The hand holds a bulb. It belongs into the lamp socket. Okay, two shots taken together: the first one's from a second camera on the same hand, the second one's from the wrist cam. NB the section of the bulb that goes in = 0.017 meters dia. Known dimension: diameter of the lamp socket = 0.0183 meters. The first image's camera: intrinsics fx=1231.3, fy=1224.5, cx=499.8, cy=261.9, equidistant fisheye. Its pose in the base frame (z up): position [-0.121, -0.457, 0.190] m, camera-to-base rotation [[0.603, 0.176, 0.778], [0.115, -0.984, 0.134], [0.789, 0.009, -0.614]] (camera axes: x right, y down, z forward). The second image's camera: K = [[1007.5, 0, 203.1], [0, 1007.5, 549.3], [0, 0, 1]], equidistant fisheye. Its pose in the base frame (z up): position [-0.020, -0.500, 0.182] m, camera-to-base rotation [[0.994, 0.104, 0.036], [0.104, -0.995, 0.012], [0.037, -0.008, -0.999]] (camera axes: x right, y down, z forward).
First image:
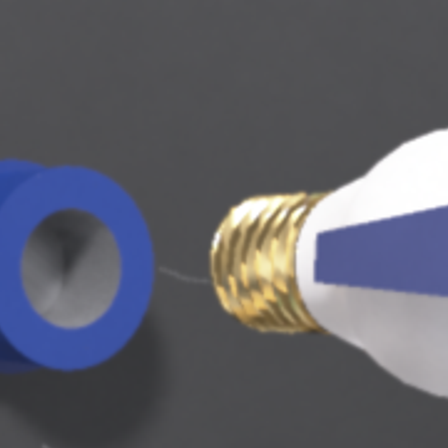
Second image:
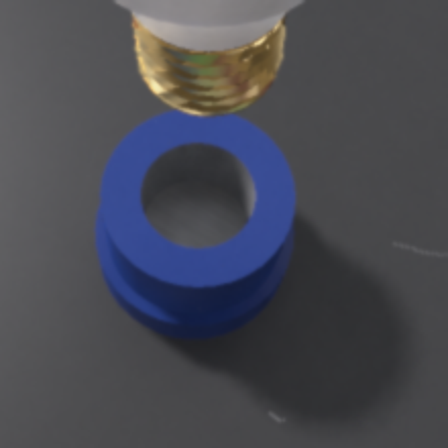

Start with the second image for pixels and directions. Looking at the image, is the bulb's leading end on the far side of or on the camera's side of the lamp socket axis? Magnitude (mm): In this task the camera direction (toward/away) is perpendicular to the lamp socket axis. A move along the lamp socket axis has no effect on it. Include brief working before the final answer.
The second image: leading end at (209, 58), lamp socket at (198, 194)
The first image: leading end at (260, 263), lamp socket at (72, 268)
Let g be the gap along the axis, d the offset away from the second image's camera, and s the offset to the right in the second image
s ≈ -0.1 mm
In the second image it looks 16.6 mm out along the axis: 0.35 g + 0.94 d = 16.6
In the first image it looks 23.5 mm out along the axis: 0.53 g + 0.11 d + 0.84 s = 23.5
Solving: g = 44.3 mm, d = 1.2 mm
So: 1.2 mm to the far side
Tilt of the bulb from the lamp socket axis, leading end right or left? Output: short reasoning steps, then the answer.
Leading end at (209, 58)
10 mm back along its center line: (209, 16)
If it were straight, that would be at (213, 16)
The difference has a component of 4.0 px left
At about 9.21 px/mm, that's 4.0 / 9.21 = 0.4 mm
Its rear end leans asin(0.4 / 10) = 2° that way, so its leading end points right
So: right
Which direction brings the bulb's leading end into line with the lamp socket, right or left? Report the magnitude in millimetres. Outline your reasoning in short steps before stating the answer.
Leading end at (209, 58), lamp socket at (198, 194)
Gap along the axis ≈ 44.1 mm
Pushed straight in, it lands at (197, 187)
Its miss has a component of 0.9 px left
Scale that way ≈ 6.31 px/mm
Offset = 0.9 / 6.31 = 0.1 mm
So: 0.1 mm right
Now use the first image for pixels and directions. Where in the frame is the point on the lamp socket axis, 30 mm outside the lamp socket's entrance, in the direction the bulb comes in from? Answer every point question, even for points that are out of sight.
(191, 270)
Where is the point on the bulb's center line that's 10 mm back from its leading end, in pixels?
(312, 263)
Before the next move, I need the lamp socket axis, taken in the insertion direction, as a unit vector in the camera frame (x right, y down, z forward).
[-0.79, -0.01, 0.61]
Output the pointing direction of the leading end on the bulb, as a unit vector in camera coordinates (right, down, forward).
[-0.76, 0.00, 0.65]
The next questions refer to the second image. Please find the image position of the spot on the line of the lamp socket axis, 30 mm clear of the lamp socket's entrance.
(205, 115)
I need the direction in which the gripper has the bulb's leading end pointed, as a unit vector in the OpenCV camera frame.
[0.01, 0.01, 1.00]
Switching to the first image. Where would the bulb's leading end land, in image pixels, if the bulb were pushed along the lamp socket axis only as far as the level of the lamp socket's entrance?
(72, 260)
